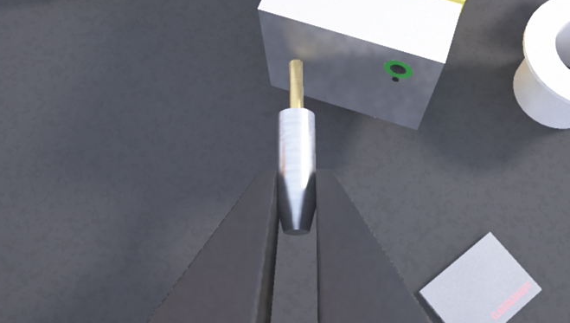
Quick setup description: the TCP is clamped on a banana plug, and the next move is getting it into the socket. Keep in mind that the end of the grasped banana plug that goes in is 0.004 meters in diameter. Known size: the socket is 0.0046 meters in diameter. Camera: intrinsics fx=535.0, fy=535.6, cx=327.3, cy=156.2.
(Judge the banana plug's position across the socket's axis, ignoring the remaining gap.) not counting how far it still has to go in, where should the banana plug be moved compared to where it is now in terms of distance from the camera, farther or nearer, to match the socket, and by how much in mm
nearer, 15 mm
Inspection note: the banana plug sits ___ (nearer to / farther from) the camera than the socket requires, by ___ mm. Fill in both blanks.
Farther from, 15 mm
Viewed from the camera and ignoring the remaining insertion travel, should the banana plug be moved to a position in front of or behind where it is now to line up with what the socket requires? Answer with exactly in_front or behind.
in_front
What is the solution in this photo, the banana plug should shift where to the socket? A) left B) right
B
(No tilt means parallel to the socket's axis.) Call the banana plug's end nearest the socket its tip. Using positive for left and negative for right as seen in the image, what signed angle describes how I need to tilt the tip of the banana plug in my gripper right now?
-19.7°
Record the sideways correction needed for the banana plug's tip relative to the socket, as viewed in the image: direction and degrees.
Right, 19.7°
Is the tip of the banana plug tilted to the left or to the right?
The tip is tilted to the left.
